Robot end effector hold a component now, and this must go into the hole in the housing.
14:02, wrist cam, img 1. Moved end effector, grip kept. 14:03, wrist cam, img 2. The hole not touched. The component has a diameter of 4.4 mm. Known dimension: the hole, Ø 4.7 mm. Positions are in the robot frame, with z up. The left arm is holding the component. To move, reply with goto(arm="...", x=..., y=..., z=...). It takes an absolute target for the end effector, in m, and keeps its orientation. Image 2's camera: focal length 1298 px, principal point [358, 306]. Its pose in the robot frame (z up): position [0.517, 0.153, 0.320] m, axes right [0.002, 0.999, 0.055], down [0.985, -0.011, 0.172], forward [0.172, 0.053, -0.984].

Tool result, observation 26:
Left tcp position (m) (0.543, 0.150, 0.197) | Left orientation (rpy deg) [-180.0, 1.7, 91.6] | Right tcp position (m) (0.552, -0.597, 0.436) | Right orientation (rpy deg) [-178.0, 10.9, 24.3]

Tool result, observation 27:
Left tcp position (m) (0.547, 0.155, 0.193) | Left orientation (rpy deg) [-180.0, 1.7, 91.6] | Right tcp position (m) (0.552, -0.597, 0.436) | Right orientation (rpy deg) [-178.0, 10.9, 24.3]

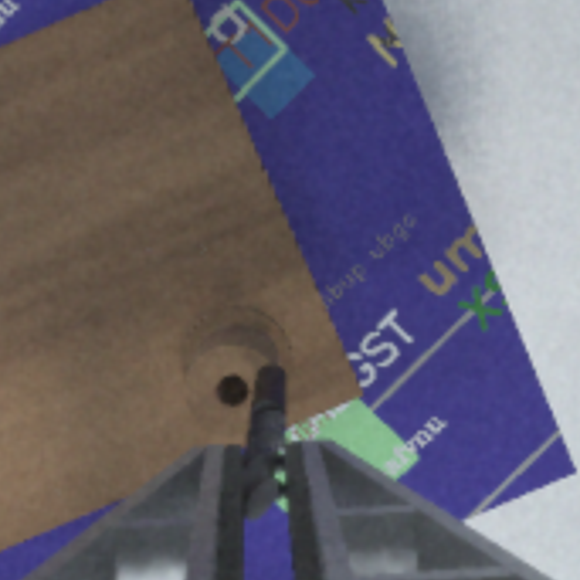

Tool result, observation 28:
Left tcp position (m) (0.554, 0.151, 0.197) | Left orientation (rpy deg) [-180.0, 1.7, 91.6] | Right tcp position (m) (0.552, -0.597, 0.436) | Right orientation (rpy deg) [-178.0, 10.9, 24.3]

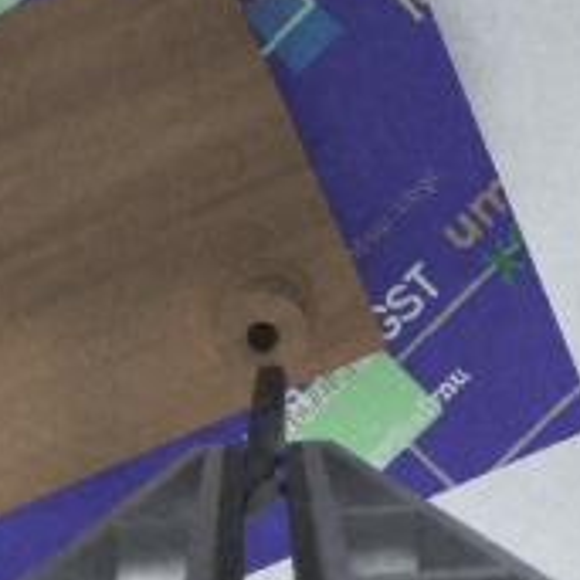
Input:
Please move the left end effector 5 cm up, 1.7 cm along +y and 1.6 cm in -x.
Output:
goto(arm="left", x=0.538, y=0.168, z=0.247)
